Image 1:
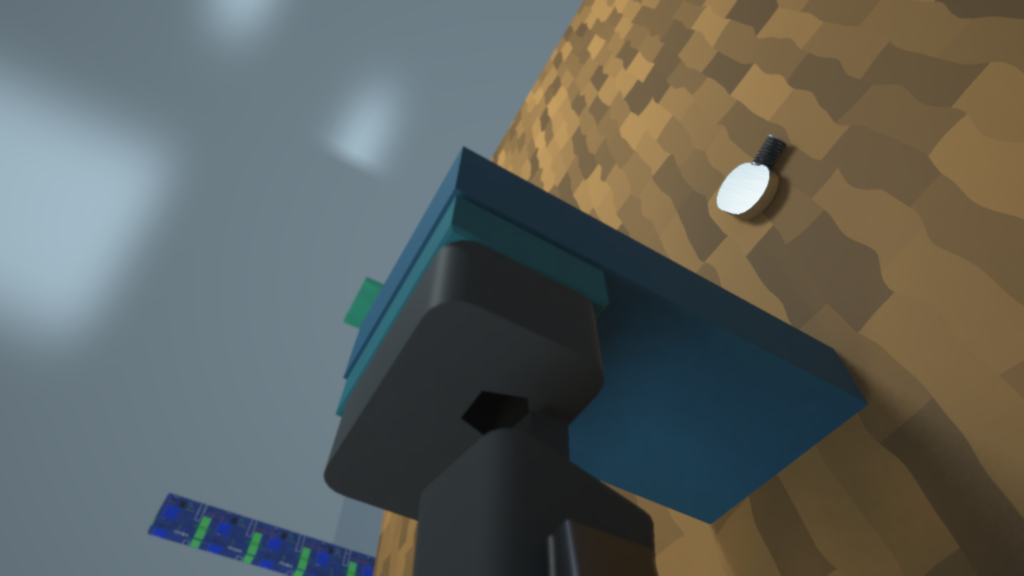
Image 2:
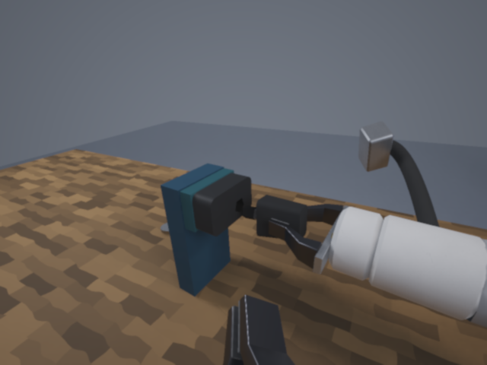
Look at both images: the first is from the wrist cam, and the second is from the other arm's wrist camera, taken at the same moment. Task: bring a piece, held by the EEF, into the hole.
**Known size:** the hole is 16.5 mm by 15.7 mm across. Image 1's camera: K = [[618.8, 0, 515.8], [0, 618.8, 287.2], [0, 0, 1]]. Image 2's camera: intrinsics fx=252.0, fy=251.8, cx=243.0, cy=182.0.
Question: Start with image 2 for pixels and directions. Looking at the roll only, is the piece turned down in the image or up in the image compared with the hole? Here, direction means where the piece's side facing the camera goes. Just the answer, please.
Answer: up
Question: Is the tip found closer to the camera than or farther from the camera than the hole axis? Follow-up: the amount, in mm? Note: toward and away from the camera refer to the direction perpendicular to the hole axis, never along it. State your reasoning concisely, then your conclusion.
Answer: Image 2: tip at [245, 211], hole at [239, 205]
Image 1: tip at [539, 435], hole at [498, 415]
Let g be the gap along the axis, d the offset away from image 2's camera, and s the offset downward in image 2
s ≈ 4.7 mm
In image 2 it looks 7.7 mm out along the axis: 0.86 g + 0.51 d - 0.01 s = 7.7
In image 1 it looks 9.1 mm across the axis (right is positive): 0.9 d + 0.44 s = 9.1
Solving: g = 4.4 mm, d = 7.8 mm
Answer: 7.8 mm farther
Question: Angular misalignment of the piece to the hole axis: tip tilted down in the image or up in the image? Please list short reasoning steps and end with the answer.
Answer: Tip at [245, 211]
50 mm back along its center line: [288, 219]
If it were straight, that would be at [287, 225]
The difference has a component of 5.5 px up in the image
At about 1.01 px/mm, that's 5.5 / 1.01 = 5.4 mm
Its tail end leans asin(5.4 / 50) = 6° that way, so its tip points down in the image
Answer: down
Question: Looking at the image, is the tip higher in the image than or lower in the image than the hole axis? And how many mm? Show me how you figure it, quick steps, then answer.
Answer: Tip at [245, 211], hole at [239, 205]
Gap along the axis ≈ 4.4 mm
Pushed straight in, it lands at [241, 210]
Its miss has a component of 4.4 px down in the image
Scale that way ≈ 0.92 px/mm
Offset = 4.4 / 0.92 = 4.8 mm
Answer: 4.8 mm lower
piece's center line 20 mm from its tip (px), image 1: [537, 508]
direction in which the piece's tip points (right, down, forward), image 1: [0.05, -0.49, 0.87]
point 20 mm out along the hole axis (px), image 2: [255, 210]
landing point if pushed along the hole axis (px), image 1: [538, 419]
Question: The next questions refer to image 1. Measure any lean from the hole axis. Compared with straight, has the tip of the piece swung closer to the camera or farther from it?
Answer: farther
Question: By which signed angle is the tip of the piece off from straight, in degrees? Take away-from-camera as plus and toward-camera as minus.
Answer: +6°
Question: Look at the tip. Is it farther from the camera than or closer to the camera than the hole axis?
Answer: farther
